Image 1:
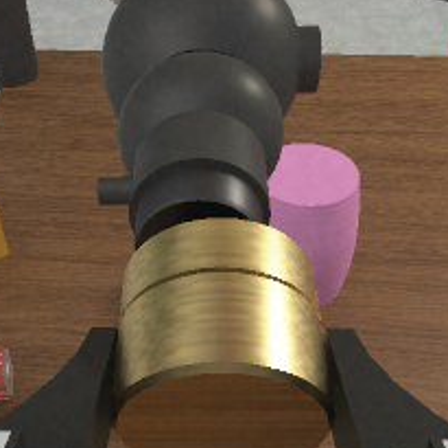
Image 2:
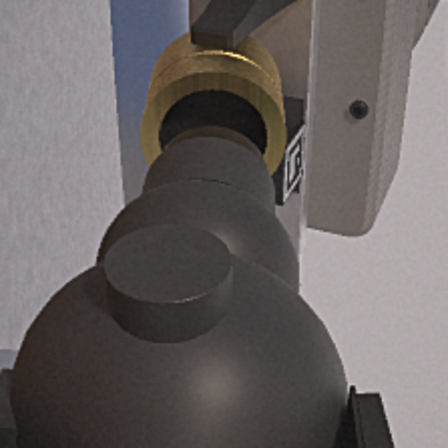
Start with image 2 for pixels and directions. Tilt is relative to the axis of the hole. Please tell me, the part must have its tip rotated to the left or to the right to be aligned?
To the left.
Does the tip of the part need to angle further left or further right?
Further left
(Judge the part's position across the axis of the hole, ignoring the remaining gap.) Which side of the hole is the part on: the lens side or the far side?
the far side
